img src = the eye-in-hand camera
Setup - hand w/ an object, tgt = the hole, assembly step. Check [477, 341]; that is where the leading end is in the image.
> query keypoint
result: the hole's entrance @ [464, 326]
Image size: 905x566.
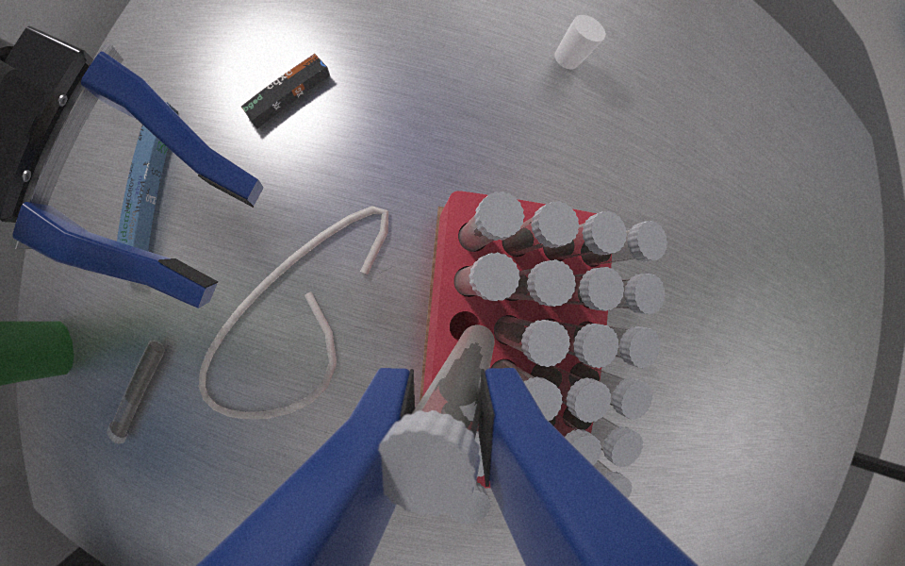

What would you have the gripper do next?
Tilt the object's tail end 17° right and 6° toward the top of the picture, pivoting on its leading end. Move the object 2.9 mm toward the top of the picture. Then guide it straight in.
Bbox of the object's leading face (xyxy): [462, 326, 493, 355]
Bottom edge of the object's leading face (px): [477, 355]
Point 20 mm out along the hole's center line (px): [472, 330]
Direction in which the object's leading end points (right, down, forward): [0.17, -0.07, 0.98]
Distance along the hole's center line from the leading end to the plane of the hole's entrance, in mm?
Unclear from nearly end-on: probably 30 to 51 mm. A look from the side would settle it.
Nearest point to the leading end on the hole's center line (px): [478, 334]
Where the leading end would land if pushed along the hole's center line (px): [464, 332]
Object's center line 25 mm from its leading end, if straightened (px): [492, 349]
